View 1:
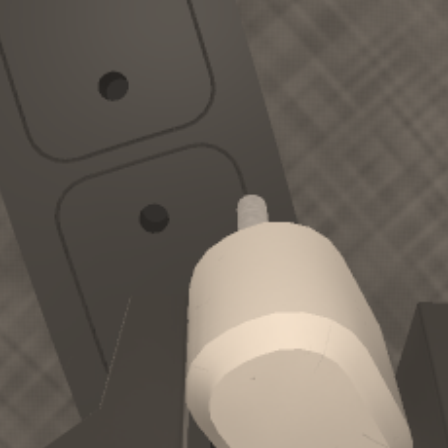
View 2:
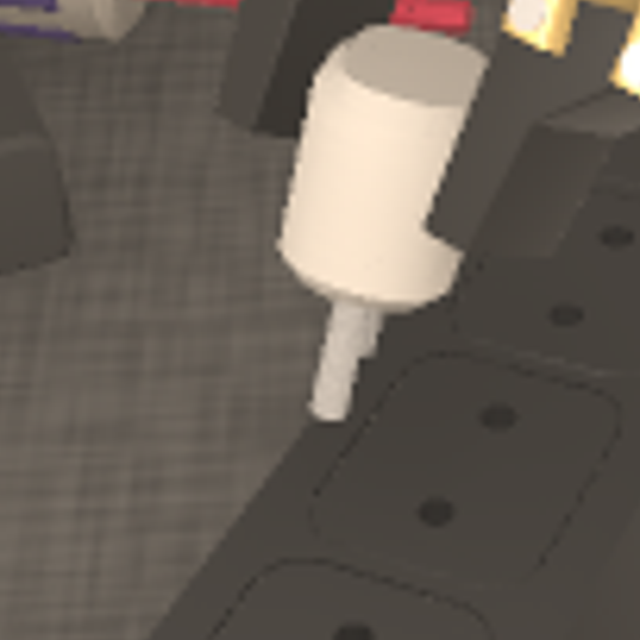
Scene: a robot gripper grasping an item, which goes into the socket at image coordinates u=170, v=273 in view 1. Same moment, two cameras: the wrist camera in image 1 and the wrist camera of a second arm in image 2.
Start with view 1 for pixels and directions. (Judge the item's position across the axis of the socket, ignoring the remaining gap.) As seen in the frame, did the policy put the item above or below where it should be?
Above

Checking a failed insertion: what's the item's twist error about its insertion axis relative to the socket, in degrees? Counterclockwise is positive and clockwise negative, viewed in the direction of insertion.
15°

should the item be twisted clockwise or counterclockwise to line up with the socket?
clockwise

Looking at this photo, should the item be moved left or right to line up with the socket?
It should be moved left.

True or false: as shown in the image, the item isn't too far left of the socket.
True

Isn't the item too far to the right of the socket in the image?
Yes

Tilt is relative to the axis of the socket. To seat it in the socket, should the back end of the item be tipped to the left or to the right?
right

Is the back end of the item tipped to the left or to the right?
left

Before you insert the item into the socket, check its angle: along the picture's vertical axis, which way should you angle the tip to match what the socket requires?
Down

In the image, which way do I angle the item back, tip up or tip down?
Tip down

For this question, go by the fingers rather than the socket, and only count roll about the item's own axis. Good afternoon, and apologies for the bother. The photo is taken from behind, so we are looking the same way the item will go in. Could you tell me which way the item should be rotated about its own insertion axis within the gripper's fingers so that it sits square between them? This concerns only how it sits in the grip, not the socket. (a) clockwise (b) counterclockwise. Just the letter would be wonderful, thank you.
a

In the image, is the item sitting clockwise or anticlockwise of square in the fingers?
anticlockwise

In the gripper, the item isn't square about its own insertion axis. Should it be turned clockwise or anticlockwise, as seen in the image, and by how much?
clockwise, 31°
